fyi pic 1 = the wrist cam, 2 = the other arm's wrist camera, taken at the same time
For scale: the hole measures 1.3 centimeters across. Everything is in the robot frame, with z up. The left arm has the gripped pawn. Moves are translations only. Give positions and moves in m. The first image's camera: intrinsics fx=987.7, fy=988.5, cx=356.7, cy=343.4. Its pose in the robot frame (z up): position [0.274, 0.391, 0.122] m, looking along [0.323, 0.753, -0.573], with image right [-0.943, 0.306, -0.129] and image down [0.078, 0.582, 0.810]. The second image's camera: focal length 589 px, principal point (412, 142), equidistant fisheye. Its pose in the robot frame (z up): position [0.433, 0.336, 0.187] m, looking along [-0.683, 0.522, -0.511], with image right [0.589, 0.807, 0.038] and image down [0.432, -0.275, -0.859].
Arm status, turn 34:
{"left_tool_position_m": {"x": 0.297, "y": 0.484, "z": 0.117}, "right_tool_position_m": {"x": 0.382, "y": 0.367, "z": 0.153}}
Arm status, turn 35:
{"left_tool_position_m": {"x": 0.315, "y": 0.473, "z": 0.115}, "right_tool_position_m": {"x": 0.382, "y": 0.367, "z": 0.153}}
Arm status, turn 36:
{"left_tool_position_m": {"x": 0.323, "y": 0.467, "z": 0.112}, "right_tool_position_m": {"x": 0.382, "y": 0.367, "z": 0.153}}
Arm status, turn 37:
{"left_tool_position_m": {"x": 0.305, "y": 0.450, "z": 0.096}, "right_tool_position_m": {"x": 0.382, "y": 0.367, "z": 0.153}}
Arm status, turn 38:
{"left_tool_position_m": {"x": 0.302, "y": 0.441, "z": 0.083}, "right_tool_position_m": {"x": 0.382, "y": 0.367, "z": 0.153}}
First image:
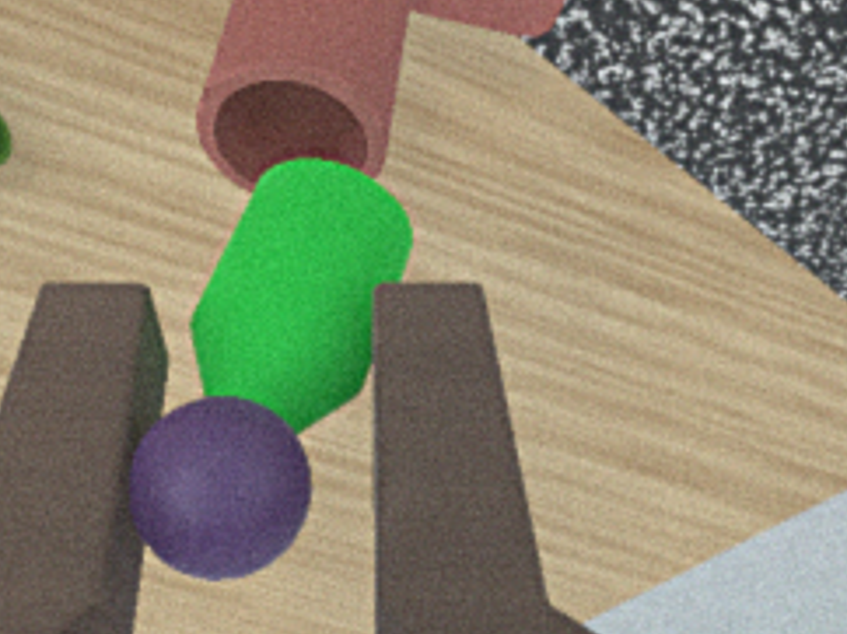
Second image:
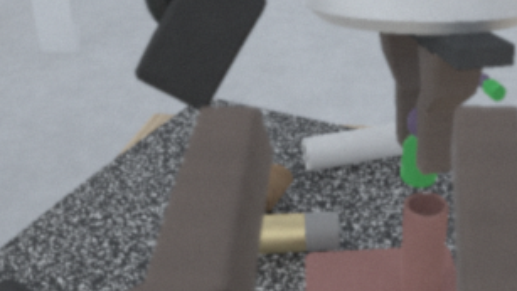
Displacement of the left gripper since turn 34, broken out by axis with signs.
{"x": 0.005, "y": -0.043, "z": -0.034}

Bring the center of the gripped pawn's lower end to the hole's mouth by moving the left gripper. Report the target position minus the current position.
{"x": 0.005, "y": 0.000, "z": -0.009}
